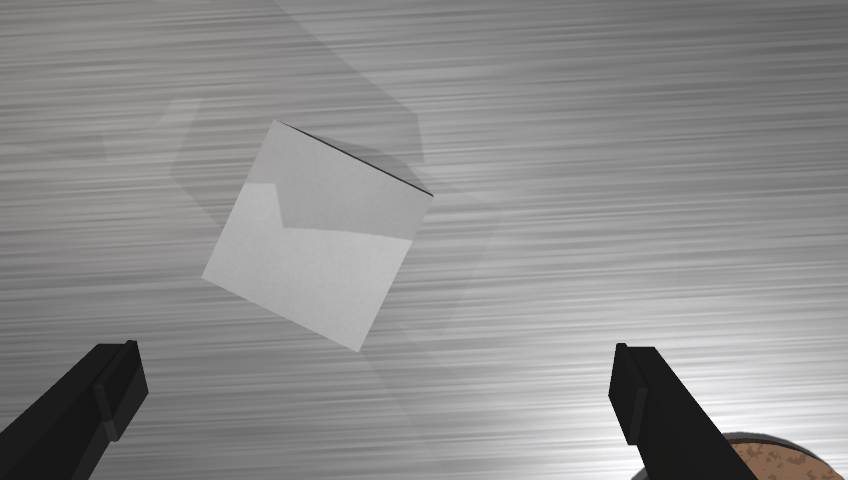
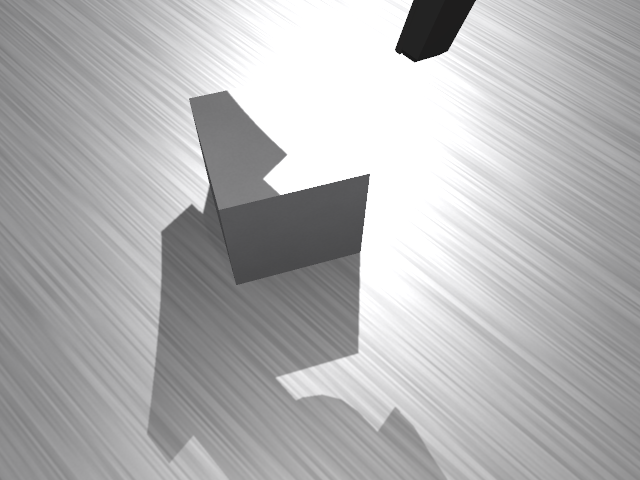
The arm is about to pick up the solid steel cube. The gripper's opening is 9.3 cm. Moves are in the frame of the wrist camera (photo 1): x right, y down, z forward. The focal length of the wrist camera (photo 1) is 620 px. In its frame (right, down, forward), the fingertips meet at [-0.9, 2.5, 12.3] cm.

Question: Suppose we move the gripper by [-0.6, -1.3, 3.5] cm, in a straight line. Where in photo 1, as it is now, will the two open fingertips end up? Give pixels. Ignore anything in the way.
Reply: [180, 288] and [544, 290]

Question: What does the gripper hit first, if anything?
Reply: Nothing
